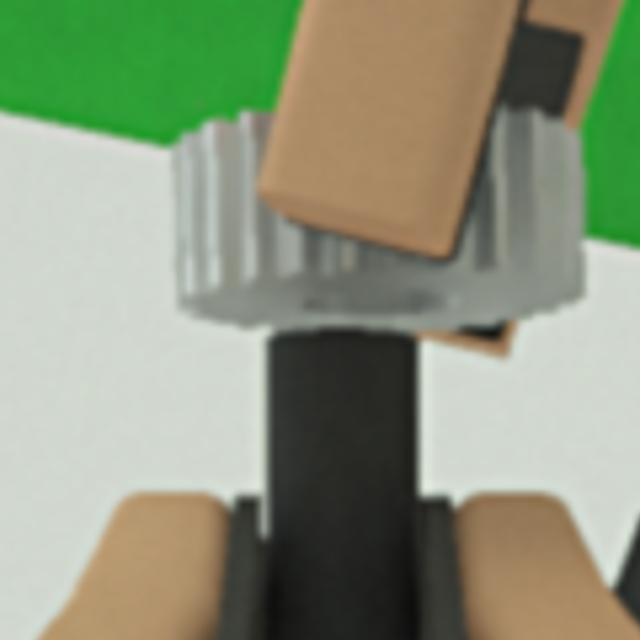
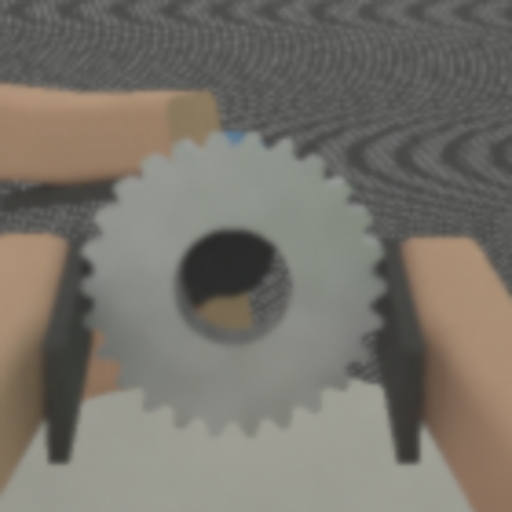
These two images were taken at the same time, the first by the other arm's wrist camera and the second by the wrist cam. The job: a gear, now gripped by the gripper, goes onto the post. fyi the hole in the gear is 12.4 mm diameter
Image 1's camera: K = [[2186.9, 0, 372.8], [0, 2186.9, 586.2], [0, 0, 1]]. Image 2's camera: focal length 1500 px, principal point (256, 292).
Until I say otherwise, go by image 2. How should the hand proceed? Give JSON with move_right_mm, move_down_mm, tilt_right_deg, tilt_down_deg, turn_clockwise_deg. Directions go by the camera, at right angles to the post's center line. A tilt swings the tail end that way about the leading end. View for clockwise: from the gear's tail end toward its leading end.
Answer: {"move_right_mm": -1.5, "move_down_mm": -2.8, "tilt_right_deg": 1, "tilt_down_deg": 1, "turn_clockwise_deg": 0}
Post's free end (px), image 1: (342, 339)
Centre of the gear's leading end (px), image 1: (380, 303)
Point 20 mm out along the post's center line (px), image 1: (342, 85)
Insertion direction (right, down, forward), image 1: [0.00, 1.00, -0.06]
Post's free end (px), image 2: (222, 246)
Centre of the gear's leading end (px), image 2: (235, 274)
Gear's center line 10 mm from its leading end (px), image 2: (233, 284)
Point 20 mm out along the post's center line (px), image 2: (220, 269)
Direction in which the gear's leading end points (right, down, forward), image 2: [0.01, -0.12, 0.99]
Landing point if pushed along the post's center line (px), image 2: (235, 270)
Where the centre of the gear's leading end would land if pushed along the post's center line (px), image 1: (380, 342)
